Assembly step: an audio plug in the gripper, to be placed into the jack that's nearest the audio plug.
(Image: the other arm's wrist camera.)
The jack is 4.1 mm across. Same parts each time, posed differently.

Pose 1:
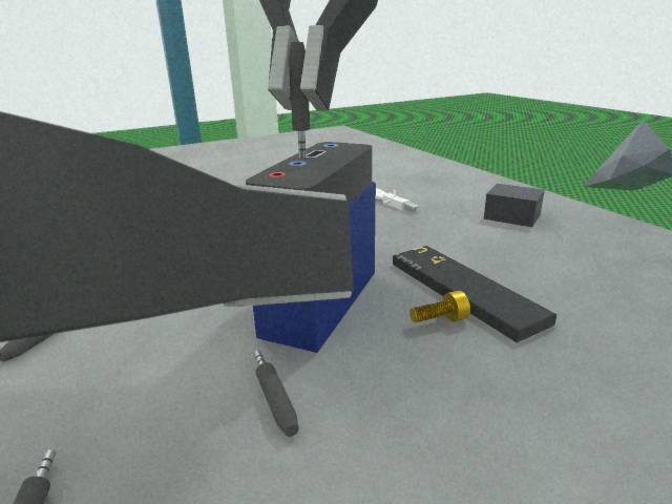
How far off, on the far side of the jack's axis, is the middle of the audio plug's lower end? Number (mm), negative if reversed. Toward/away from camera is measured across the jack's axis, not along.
+2.5
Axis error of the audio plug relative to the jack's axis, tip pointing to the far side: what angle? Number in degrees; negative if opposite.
-1
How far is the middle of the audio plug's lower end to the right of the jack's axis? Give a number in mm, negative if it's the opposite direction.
+2.6
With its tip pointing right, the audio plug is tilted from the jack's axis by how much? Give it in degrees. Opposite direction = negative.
0

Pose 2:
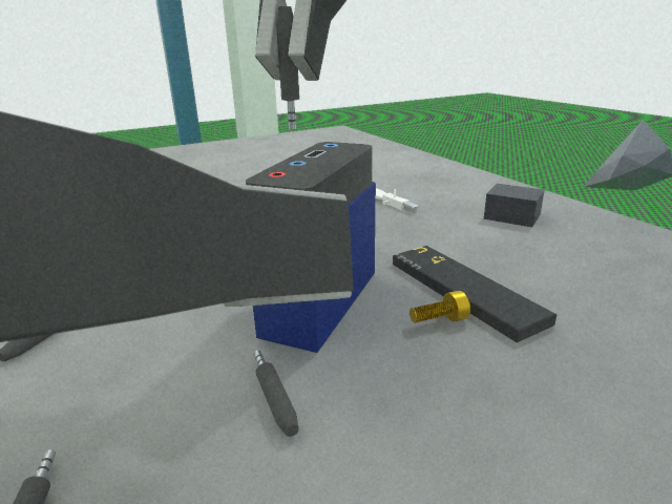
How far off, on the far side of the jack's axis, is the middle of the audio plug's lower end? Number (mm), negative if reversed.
+1.9
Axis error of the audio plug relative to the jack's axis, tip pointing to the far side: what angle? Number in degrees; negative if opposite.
0
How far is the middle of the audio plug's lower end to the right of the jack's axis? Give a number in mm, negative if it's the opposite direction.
-1.5
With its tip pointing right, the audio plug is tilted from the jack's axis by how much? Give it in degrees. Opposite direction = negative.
0
